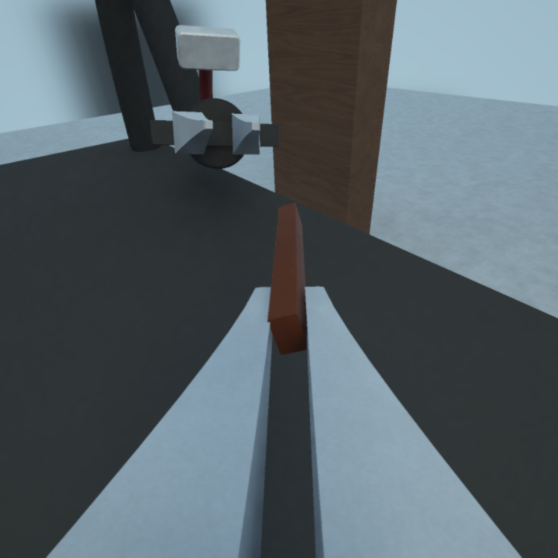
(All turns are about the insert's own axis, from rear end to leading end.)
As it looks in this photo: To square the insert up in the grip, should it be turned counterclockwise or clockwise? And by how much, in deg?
Clockwise, 15°
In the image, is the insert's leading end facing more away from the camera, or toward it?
Away
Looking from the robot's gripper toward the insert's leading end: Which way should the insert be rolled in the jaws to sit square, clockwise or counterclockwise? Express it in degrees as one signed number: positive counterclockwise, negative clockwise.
-15
